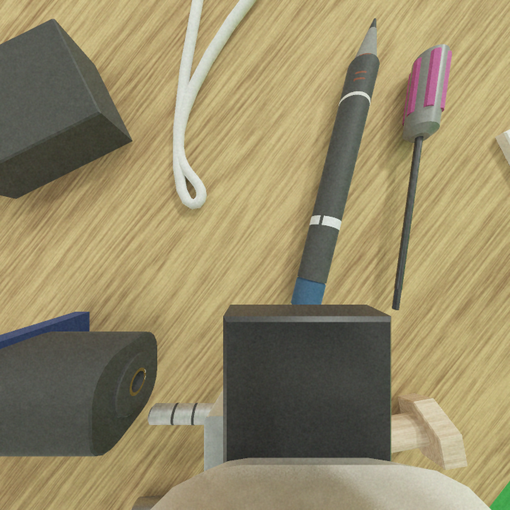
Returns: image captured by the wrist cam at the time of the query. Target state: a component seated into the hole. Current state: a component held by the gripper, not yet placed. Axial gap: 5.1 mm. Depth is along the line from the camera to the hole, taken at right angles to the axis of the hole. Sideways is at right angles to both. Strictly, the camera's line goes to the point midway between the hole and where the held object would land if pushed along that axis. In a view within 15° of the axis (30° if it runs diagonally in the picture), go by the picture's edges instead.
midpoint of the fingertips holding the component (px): [274, 405]
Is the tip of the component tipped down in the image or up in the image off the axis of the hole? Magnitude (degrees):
0°
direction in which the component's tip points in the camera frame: [-1.00, 0.00, 0.00]
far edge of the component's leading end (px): [153, 413]
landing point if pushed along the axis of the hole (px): [138, 413]
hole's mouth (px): [138, 381]
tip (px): [151, 413]
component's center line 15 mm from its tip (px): [190, 413]
